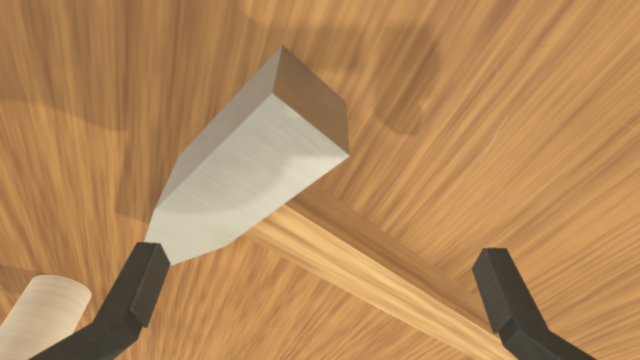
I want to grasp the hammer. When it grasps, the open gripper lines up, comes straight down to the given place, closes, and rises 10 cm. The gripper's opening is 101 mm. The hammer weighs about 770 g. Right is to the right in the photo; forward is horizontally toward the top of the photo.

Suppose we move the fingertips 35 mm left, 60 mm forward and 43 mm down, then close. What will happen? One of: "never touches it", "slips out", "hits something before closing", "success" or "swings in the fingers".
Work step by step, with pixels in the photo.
Open fingertips: (34, 13) and (374, 17)
Their height above the table: 5 mm
Way in: clear.
Between the pads: nothing. They close 5 mm to the side of it.
Answer: never touches it

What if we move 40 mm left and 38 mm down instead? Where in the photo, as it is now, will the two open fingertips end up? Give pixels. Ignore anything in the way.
(99, 172) and (349, 176)

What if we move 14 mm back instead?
(177, 275) and (464, 280)

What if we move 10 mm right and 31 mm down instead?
(216, 187) and (478, 191)
